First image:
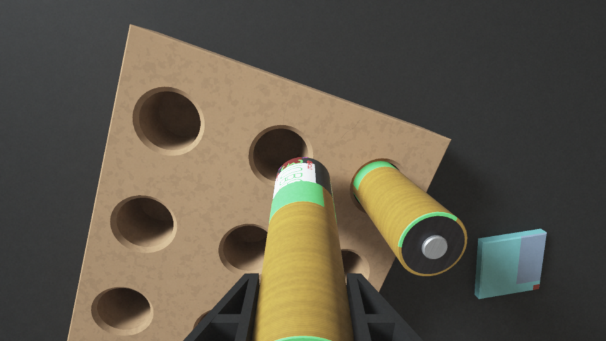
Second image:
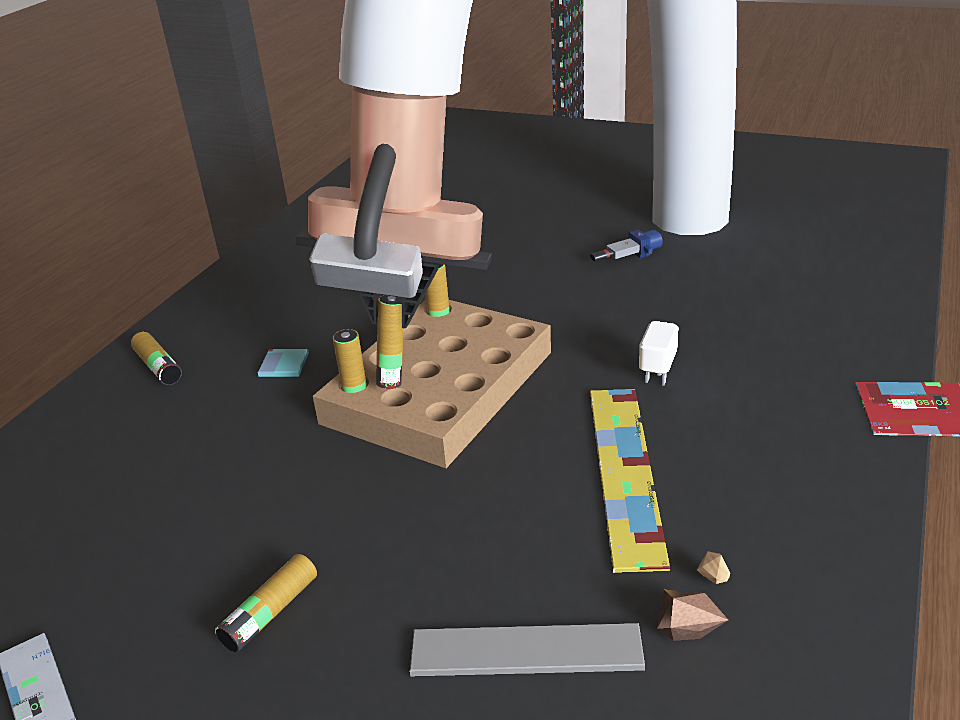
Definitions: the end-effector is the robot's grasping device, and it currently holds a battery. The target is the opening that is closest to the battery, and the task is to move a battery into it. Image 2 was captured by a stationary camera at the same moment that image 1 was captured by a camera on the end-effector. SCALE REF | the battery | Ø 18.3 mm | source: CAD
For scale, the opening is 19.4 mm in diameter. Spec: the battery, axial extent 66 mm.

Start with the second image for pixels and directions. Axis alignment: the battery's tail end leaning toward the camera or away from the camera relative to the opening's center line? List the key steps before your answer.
If it were straight, the battery would be seen about 55° from end-on
It's seen about 62° from end-on
Its tail end leans 62 - 55 = 7° away from the camera, so its tip points toward the camera
=> Away
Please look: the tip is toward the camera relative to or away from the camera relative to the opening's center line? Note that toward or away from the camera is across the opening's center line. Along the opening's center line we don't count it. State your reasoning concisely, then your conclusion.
The second image: tip at (388, 383), opening at (396, 397)
The first image: tip at (302, 181), opening at (281, 157)
Let g be the gap along the axis, d the offset away from the second image's camera, and s the offset to the right in the second image
s ≈ -4.1 mm
In the second image it looks 10.5 mm out along the axis: 0.81 g + 0.59 d = 10.5
In the first image it looks 9.2 mm out along the axis: 0.27 g + 0.94 d + 0.19 s = 9.2
Solving: g = 6.6 mm, d = 8.7 mm
=> Away
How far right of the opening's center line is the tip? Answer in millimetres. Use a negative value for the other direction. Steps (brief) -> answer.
Tip at (388, 383), opening at (396, 397)
Gap along the axis ≈ 6.7 mm
Pushed straight in, it lands at (389, 391)
Its miss has a component of 5.7 px left
Scale that way ≈ 1.4 px/mm
Offset = 5.7 / 1.4 = 4.1 mm
=> -4.1
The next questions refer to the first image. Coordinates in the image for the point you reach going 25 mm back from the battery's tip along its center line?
(302, 226)
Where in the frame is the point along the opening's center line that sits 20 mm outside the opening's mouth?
(284, 175)
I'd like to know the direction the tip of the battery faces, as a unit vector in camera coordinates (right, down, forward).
[0.00, -0.46, 0.89]
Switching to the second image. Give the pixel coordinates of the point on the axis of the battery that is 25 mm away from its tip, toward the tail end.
(389, 352)
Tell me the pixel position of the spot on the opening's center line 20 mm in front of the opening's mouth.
(393, 374)
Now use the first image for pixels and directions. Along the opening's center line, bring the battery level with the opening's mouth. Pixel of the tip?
(300, 174)
